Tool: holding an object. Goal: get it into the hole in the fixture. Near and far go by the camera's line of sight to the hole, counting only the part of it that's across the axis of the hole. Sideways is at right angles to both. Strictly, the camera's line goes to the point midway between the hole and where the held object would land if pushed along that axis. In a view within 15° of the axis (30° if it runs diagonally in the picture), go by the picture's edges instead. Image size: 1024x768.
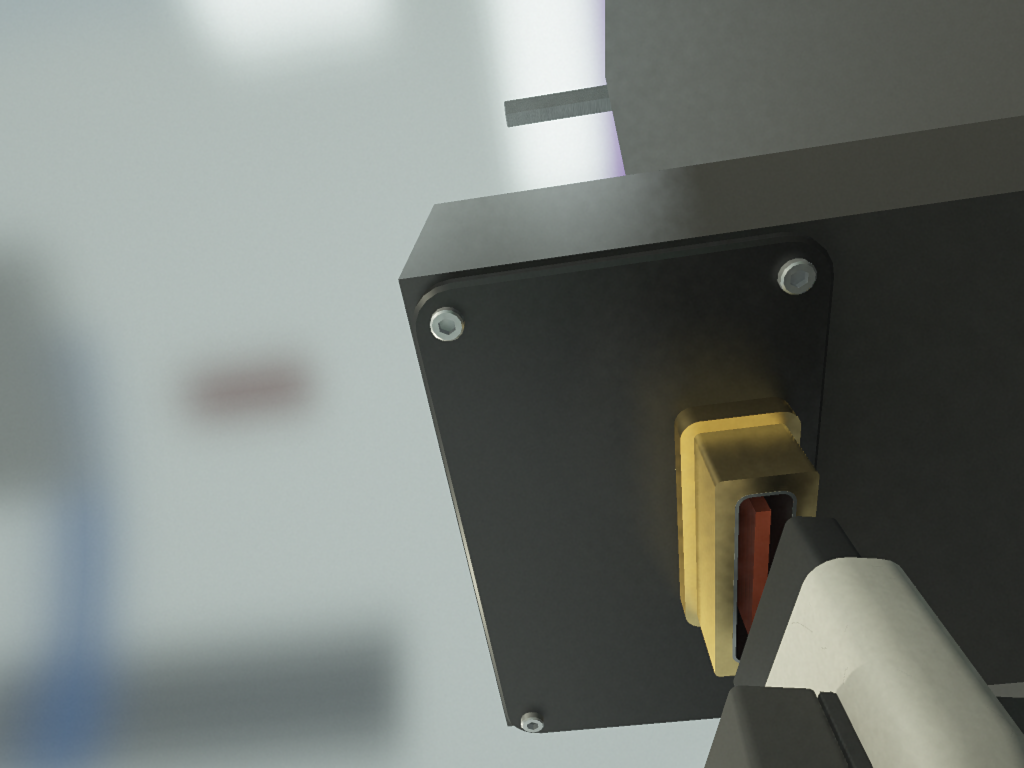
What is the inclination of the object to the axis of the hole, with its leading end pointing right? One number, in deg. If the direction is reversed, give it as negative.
-0.6
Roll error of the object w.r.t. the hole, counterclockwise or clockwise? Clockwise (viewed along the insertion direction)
Clockwise
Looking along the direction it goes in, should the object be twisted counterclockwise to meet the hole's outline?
Yes.
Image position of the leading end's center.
x=781, y=608
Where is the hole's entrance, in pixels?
x=762, y=584
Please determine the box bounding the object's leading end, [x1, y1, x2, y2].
[730, 514, 840, 686]
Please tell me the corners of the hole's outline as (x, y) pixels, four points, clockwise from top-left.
x=738, y=498, x=793, y=492, x=781, y=657, x=735, y=662
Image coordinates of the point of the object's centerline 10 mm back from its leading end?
x=810, y=670
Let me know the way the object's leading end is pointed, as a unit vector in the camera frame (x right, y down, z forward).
[0.00, -0.47, 0.88]
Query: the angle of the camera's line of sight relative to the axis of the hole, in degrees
49.0 degrees
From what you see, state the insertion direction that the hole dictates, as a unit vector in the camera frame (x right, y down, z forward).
[0.01, -0.48, 0.88]
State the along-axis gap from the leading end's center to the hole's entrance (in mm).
4.9 mm
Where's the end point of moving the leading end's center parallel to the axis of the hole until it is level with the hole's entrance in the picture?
x=769, y=581
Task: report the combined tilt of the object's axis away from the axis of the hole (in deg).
0.7 degrees
